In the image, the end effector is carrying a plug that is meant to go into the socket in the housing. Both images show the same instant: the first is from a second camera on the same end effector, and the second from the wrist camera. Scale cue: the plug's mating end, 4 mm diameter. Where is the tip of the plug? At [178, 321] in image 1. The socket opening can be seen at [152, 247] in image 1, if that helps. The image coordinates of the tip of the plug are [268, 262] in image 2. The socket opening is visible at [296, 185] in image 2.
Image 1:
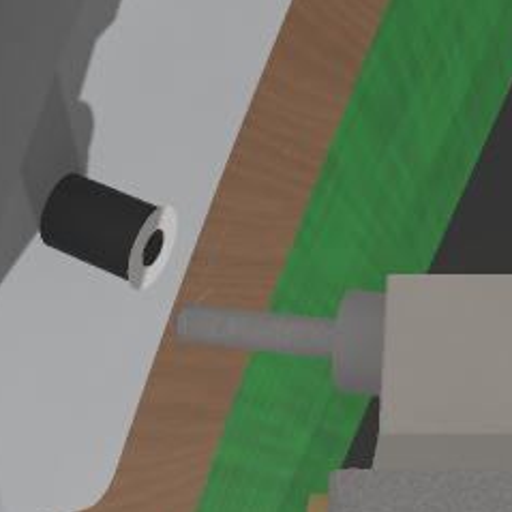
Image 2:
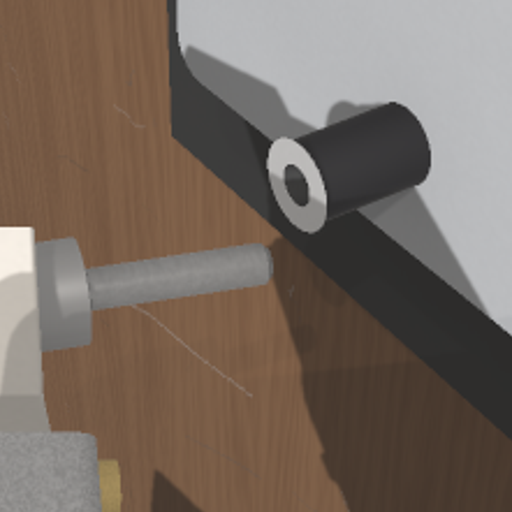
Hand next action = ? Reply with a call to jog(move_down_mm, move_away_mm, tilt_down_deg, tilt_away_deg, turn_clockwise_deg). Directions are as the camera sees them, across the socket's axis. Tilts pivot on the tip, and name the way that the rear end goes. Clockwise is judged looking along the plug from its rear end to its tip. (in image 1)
jog(-6.1, 1.8, 16, -1, 0)
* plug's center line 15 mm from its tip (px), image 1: [316, 337]
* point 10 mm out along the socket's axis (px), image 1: [232, 281]
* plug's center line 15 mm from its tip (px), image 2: [111, 286]
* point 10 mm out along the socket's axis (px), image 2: [207, 220]
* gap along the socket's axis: 6.9 mm
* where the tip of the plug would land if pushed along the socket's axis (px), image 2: [331, 237]
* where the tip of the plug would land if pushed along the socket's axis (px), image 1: [124, 297]
